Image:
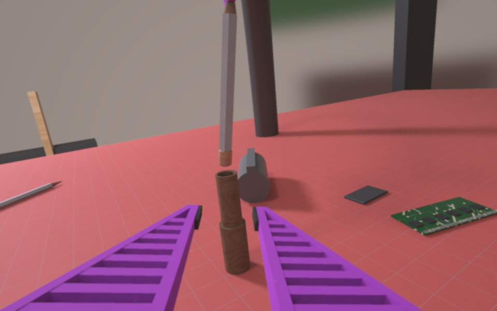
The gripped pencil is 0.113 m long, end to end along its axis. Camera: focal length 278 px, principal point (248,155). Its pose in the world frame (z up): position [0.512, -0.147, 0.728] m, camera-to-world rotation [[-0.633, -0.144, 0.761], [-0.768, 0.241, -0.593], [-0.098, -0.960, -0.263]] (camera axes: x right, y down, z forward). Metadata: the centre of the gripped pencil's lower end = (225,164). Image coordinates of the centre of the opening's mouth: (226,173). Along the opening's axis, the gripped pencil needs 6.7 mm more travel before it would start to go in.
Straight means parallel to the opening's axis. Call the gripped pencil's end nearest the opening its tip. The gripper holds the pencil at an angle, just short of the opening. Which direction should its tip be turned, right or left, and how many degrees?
Right, 9 degrees
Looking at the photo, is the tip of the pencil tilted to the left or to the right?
To the left.
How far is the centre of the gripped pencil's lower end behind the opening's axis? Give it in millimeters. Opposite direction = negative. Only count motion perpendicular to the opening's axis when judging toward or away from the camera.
-2
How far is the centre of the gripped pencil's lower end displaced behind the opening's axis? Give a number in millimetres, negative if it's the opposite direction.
-2
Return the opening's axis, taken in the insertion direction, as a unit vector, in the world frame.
[0.00, 0.00, -1.00]
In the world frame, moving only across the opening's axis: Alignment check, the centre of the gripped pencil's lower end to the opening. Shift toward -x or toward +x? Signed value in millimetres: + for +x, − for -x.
2
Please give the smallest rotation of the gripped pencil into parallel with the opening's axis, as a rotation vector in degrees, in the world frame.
[-6, 6, 0]
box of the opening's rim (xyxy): [217, 170, 234, 176]
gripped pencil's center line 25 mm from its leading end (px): (226,129)
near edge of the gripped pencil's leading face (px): (225,166)
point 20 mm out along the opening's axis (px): (222,145)
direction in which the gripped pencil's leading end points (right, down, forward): [-0.06, 0.96, 0.28]
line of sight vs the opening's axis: 72°
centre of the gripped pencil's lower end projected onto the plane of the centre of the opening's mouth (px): (226,174)
